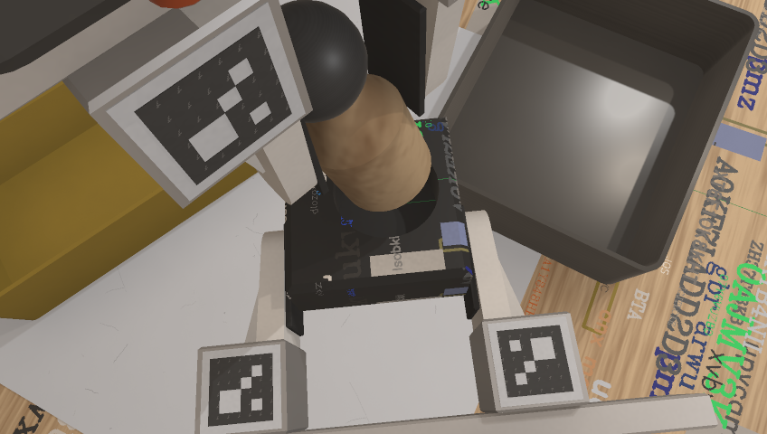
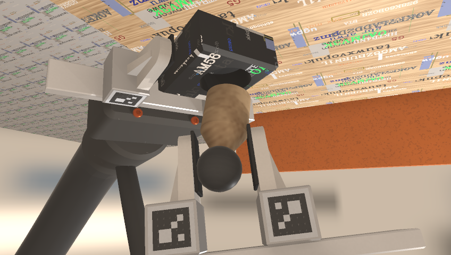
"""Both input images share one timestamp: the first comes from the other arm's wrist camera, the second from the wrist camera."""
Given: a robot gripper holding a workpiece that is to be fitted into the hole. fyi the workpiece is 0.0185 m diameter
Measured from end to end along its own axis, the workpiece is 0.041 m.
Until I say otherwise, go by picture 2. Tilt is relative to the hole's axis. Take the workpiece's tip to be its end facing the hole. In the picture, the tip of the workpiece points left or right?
right

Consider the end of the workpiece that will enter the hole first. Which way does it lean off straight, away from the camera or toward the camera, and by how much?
Away from the camera, 12°

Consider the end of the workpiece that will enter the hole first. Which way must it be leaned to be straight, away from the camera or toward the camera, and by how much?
Toward the camera, 12°

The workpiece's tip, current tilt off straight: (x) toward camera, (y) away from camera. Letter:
y
